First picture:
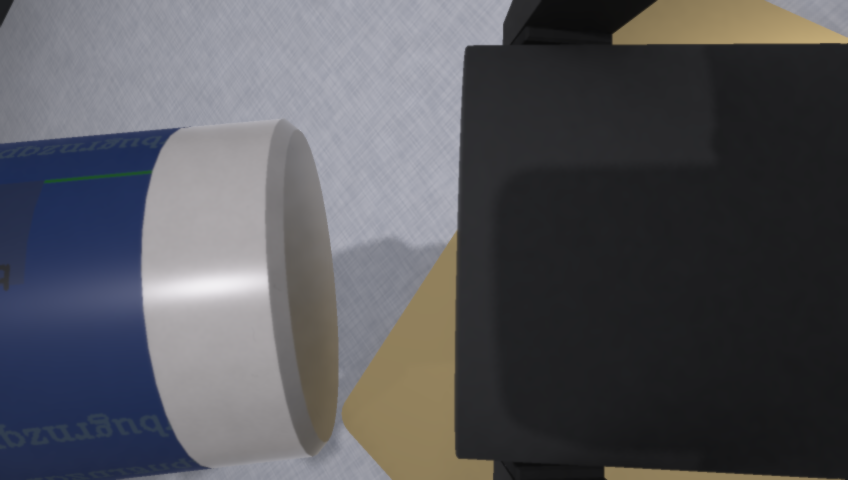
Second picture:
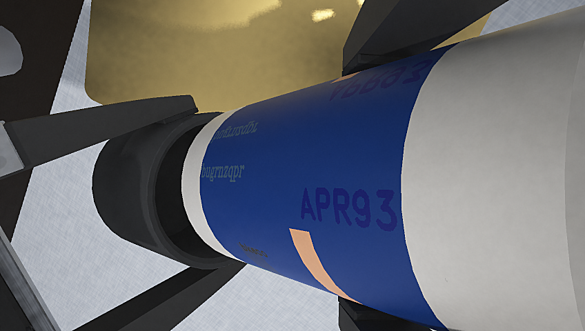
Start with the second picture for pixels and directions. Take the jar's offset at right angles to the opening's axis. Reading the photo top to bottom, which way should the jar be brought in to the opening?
Toward the bottom

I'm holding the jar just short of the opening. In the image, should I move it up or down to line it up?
down

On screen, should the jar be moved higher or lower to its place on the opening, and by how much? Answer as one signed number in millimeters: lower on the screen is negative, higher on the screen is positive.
-5 mm

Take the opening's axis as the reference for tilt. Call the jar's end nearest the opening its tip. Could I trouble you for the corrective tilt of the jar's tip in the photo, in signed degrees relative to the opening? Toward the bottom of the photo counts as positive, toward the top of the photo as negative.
-2°

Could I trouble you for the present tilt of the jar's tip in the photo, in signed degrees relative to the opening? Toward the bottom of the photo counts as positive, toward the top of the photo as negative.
+2°

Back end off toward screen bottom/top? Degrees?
Toward screen top, 2°

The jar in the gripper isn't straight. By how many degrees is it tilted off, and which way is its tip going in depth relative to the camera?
10°, tip away from the camera

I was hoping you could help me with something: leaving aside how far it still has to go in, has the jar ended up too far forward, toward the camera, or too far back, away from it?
forward

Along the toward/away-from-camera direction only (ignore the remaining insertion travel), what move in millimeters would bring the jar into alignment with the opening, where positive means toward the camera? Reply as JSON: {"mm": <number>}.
{"mm": -5}
